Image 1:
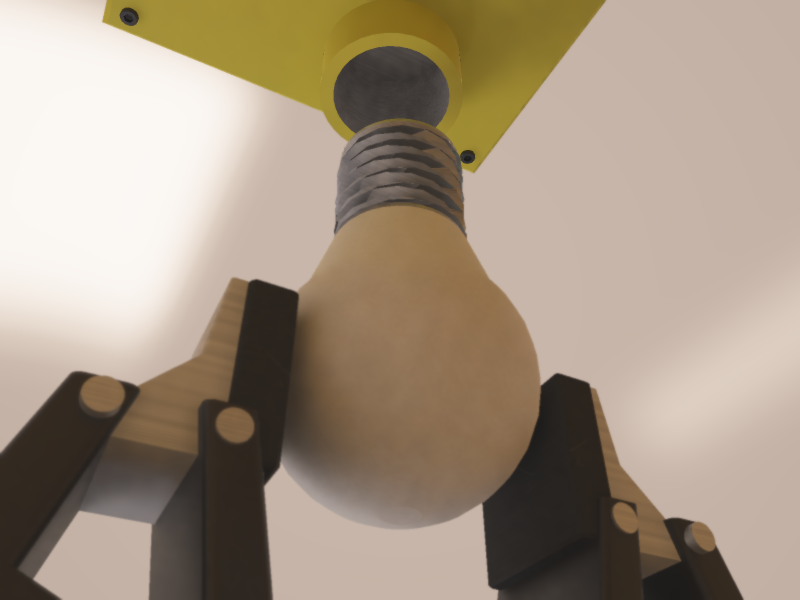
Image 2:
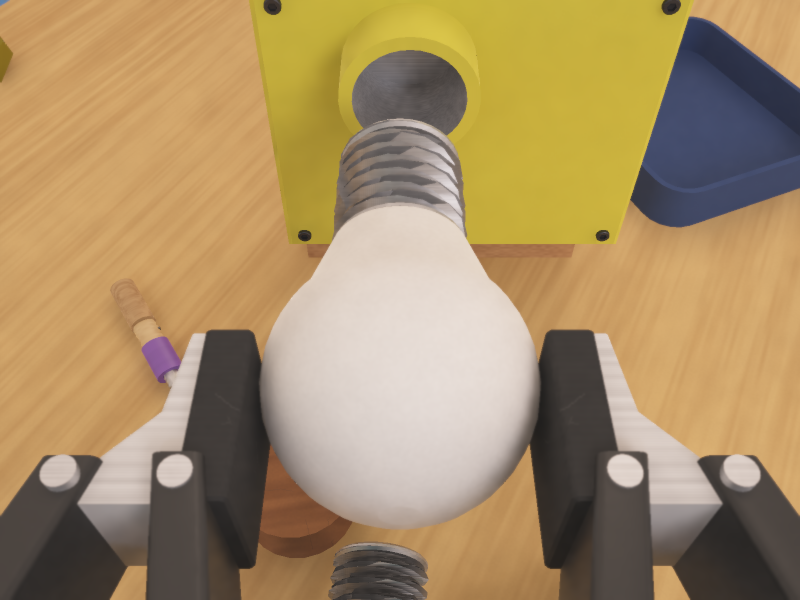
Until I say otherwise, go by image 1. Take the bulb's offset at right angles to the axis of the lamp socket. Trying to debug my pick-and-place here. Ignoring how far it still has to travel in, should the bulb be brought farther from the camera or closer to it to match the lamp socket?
Closer
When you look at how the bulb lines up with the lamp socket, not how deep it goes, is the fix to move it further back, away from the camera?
No
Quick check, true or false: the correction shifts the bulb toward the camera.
True
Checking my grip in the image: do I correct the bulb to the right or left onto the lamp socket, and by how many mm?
Left, 2.0 mm
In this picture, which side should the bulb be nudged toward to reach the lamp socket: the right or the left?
It should be nudged toward the left.
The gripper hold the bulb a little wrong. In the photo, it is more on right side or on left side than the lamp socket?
Right side
